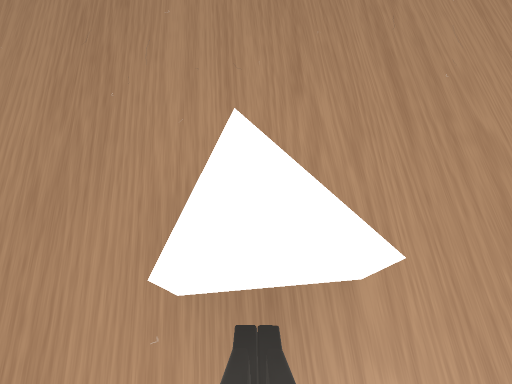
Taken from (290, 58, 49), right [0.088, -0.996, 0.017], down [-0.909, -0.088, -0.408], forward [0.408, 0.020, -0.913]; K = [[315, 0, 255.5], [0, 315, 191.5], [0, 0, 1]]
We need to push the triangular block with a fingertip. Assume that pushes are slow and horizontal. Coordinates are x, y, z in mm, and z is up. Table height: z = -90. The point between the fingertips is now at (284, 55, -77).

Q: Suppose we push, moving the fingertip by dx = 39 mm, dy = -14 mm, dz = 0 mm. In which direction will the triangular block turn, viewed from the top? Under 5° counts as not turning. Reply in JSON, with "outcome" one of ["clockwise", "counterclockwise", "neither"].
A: {"outcome": "counterclockwise"}
